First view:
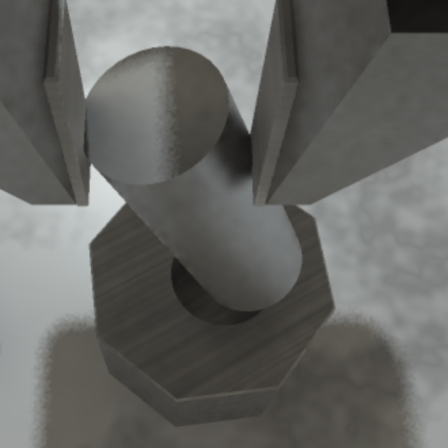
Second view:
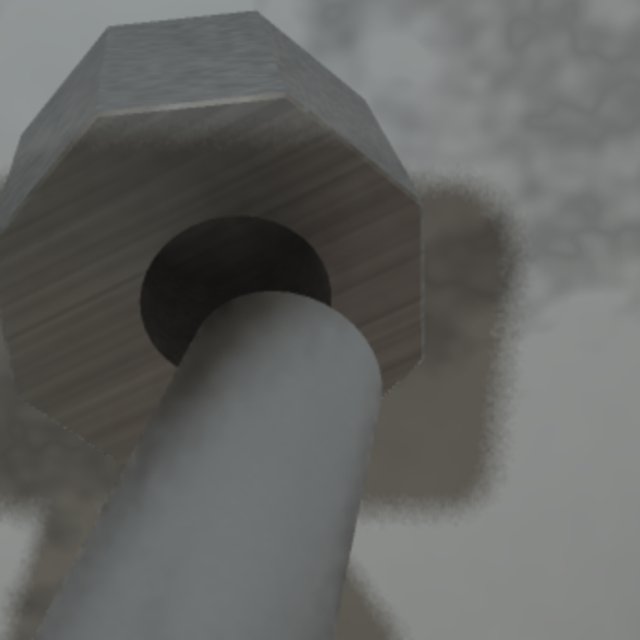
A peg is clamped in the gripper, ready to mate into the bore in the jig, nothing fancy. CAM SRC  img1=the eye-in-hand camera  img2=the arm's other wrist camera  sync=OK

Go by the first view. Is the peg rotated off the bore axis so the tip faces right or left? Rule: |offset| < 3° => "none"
Right
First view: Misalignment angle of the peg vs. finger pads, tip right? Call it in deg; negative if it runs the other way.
17
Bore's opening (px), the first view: [223, 273]
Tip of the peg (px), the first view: [249, 259]
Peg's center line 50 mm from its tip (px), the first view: [163, 130]
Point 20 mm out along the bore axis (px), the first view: [230, 236]
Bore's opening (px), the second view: [235, 302]
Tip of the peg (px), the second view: [282, 378]
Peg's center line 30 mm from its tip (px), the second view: [204, 595]
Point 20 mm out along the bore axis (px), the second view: [251, 413]
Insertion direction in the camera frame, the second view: [0.01, -0.40, 0.91]
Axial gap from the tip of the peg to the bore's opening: 12 mm
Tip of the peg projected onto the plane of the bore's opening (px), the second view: [270, 314]
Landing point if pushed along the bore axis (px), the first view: [243, 280]
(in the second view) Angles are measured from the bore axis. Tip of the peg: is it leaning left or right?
Right.
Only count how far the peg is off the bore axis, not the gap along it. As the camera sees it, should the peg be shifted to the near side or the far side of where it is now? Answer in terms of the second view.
the near side
